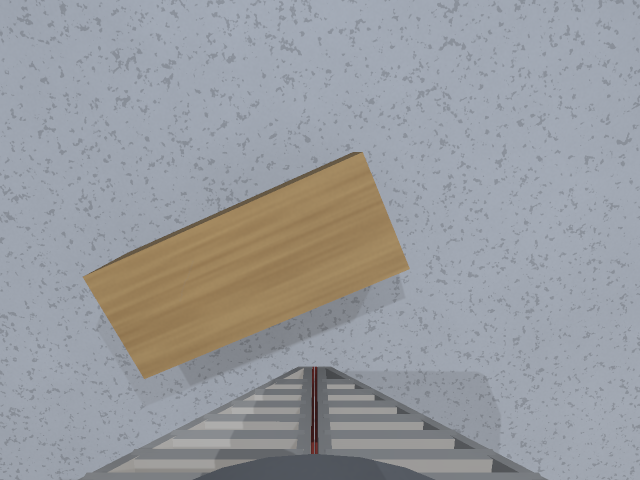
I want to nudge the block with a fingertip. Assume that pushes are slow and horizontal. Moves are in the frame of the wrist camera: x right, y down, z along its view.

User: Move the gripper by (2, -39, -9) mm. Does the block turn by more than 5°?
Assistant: Yes
